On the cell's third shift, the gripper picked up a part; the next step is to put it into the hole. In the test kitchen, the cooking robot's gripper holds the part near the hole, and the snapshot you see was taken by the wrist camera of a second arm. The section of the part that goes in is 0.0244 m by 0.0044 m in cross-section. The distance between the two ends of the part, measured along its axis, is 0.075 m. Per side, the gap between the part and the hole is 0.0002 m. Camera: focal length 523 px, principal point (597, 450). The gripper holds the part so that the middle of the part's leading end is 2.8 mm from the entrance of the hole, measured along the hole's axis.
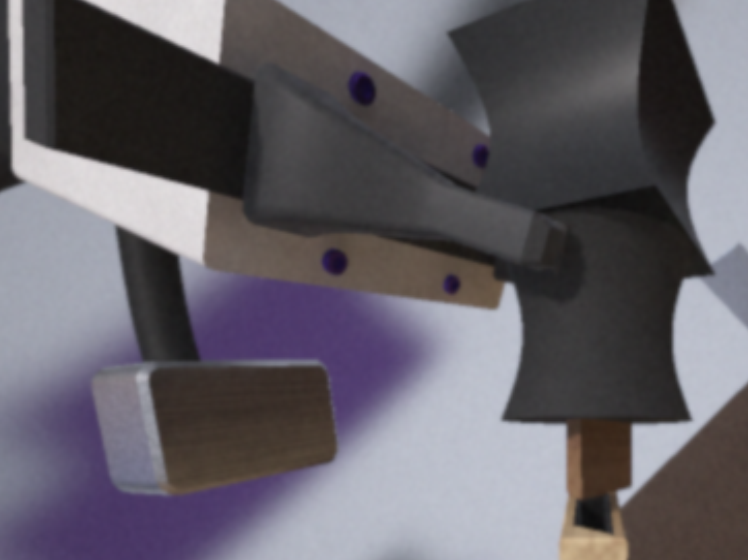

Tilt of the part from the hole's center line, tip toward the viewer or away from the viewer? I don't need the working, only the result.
toward

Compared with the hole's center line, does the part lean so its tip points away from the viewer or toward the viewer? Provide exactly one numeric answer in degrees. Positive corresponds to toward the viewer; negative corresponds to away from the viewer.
+8

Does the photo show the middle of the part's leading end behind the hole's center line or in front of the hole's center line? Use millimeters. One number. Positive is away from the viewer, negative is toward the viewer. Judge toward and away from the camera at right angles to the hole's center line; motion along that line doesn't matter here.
+1.8

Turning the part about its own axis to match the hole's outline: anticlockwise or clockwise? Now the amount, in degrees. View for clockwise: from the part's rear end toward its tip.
anticlockwise, 24 degrees

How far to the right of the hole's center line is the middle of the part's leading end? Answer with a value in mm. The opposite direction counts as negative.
+1.1

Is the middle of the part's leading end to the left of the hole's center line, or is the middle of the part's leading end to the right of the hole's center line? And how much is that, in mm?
right, 1.1 mm
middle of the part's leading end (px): (598, 492)
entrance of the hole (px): (592, 510)
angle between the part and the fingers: 66 degrees
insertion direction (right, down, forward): [0.00, 0.99, 0.16]
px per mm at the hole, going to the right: 5.5
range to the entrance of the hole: 9.6 cm
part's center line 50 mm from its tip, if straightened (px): (598, 206)
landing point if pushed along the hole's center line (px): (598, 507)
